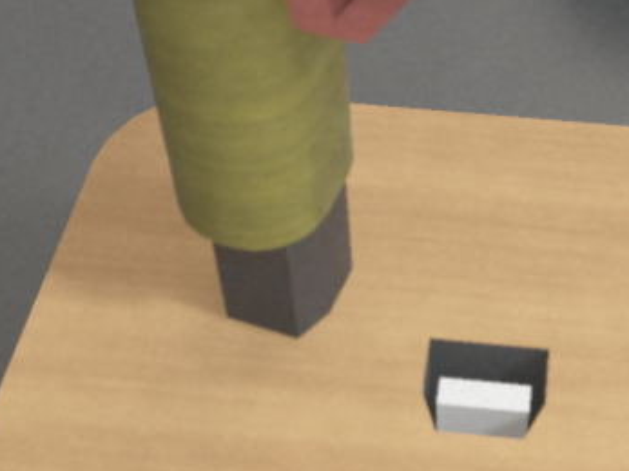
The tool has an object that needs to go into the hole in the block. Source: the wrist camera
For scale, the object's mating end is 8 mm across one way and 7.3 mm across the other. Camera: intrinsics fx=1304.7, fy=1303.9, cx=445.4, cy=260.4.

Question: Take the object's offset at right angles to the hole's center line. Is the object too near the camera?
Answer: No

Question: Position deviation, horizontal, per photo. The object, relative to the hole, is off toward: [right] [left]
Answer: Left

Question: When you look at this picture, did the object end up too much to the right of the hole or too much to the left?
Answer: left

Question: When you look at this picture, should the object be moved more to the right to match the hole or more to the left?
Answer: right

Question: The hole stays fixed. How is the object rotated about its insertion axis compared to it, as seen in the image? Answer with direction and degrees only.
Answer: clockwise 13 degrees

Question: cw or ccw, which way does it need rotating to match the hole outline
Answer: ccw

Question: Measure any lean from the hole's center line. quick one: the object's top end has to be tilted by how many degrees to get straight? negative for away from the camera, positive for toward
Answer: -2°

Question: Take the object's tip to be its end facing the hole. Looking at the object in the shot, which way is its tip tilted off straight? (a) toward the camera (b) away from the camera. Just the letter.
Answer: b
